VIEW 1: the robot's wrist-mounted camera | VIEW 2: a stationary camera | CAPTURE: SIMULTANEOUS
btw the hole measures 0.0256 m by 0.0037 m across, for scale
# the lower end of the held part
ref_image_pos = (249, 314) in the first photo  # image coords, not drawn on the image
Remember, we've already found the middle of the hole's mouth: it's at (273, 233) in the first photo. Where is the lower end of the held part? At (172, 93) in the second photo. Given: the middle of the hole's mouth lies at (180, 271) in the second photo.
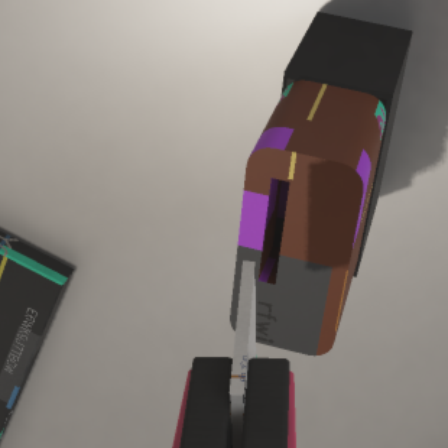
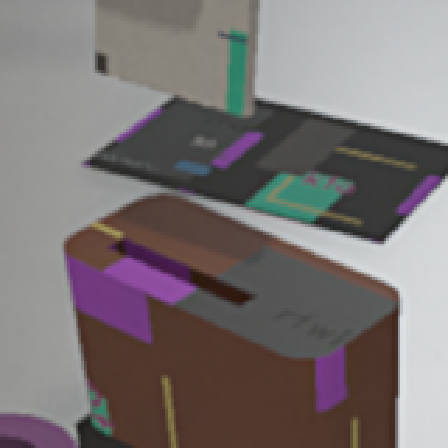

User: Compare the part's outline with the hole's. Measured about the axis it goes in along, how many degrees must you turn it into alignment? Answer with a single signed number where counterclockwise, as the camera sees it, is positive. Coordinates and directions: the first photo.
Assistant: -6 degrees
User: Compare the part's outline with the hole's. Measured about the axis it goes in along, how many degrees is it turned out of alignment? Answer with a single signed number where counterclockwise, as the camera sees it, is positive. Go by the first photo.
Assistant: +6 degrees
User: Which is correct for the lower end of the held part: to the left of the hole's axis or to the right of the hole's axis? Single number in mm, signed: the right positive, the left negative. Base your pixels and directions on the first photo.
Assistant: 1.9
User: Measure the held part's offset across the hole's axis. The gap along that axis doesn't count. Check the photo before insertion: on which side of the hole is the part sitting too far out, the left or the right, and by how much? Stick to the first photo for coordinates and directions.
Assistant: The right, 1.9 mm
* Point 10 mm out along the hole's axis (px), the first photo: (261, 262)
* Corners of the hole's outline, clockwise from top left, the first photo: (271, 177), (289, 181), (275, 284), (258, 280)
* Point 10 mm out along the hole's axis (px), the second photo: (173, 206)
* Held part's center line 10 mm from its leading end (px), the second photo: (175, 11)
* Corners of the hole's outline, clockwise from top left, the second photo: (106, 247), (124, 237), (257, 296), (239, 307)
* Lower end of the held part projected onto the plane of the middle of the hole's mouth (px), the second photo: (189, 266)
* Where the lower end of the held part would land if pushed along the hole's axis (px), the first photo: (282, 235)
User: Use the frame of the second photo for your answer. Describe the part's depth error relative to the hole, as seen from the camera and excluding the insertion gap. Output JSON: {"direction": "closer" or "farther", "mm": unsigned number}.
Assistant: {"direction": "farther", "mm": 1.2}
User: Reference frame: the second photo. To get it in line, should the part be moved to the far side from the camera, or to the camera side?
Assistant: To the camera side, 1.2 mm.
